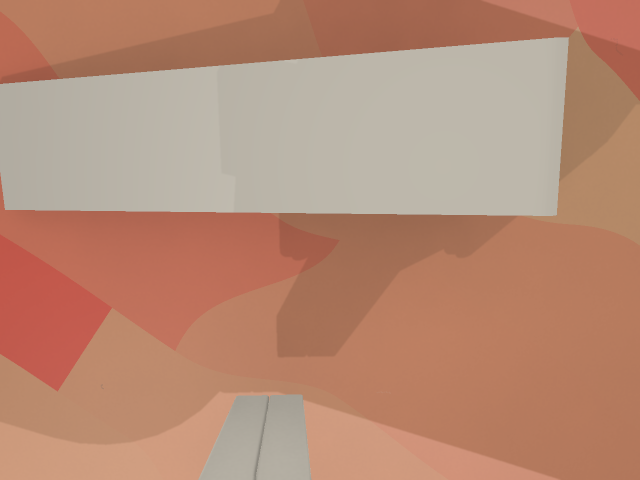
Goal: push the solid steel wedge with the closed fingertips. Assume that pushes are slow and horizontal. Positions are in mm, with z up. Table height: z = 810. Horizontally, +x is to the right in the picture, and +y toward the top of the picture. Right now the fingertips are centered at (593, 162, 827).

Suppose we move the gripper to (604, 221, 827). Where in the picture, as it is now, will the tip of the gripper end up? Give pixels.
(315, 154)

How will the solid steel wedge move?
It slides along with almost no turn.
